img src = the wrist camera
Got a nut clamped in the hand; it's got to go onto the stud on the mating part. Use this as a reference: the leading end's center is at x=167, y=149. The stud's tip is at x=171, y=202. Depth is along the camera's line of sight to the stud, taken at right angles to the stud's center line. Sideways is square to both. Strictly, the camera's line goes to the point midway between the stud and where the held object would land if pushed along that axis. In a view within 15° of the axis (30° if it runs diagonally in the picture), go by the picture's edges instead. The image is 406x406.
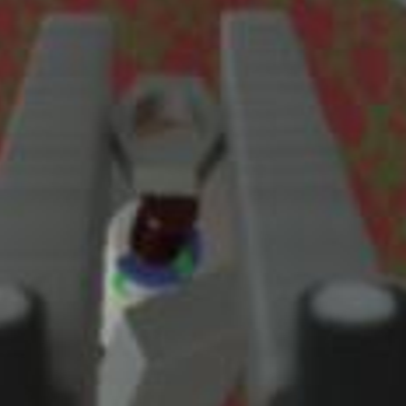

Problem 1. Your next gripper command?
Tilt the nut's rear end 11° right and 3° toward the camera, pivoting on its leading end. Shift the nut 2.3 mm right. Then slide it straight on.
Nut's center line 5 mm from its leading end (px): x=167, y=121
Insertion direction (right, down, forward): [-0.10, 0.50, 0.86]
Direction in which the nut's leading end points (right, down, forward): [0.05, 0.60, 0.80]
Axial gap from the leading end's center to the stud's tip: 11.7 mm
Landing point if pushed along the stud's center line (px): x=149, y=194
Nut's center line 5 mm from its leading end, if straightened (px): x=175, y=127
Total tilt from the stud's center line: 11°
